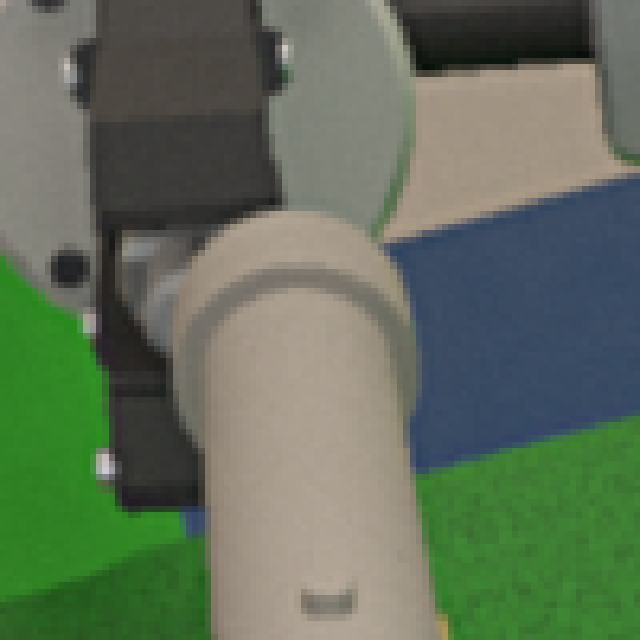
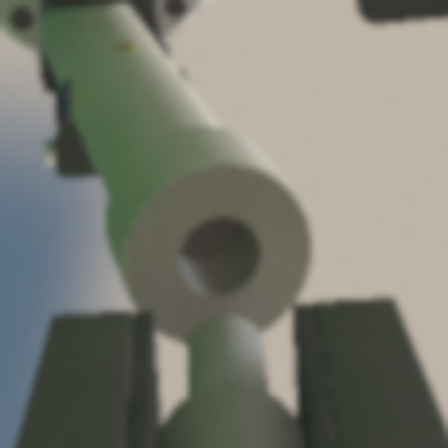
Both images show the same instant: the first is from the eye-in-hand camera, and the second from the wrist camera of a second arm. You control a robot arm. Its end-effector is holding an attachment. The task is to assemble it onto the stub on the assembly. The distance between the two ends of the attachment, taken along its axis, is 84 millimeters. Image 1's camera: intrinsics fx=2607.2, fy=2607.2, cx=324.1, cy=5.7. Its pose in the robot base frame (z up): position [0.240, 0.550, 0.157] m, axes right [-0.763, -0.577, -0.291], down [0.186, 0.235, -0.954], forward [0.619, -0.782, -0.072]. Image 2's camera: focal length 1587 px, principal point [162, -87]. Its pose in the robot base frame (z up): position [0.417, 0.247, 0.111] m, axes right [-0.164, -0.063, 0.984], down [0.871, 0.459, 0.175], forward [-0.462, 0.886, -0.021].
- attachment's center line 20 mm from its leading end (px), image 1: [303, 435]
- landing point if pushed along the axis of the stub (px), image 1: [289, 312]
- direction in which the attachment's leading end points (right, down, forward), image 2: [0.20, 0.19, -0.96]
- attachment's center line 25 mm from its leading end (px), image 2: [167, 167]
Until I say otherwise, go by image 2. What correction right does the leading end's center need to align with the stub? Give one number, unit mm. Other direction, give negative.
0.0
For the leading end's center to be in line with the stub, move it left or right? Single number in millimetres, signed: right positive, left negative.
0.0
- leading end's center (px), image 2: [220, 257]
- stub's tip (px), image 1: [189, 319]
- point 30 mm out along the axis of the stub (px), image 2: [218, 219]
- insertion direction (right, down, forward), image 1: [-0.05, -0.11, 0.99]
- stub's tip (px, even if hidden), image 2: [225, 345]
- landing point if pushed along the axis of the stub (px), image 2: [220, 266]
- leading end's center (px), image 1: [290, 317]
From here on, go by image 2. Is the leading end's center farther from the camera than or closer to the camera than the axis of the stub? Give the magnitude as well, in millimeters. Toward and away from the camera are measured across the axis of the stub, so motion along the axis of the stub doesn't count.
8.0 mm closer
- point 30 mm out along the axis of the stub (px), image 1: [191, 417]
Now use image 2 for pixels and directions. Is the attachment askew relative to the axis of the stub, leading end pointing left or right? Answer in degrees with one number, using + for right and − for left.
12
